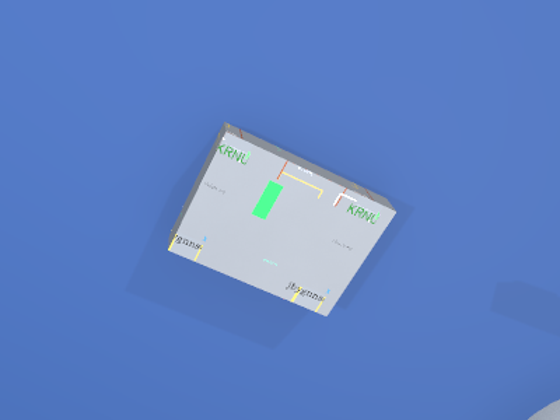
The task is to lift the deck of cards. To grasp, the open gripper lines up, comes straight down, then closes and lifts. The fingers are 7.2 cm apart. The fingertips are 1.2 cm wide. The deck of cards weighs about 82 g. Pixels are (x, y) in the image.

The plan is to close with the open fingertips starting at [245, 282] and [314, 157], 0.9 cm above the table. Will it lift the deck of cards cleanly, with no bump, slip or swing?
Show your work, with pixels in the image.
Way in: clear.
The fingers overlap it by 0.9 cm from their tips.
Width at the pads: 6.3 cm
Once gripped, the pads press on it head-on.
Weight: about 82 g
Center of mass: [278, 224], 0.0 cm horizontally from the middle of where it's gripped
The pads can hold that.
Answer: Yes.
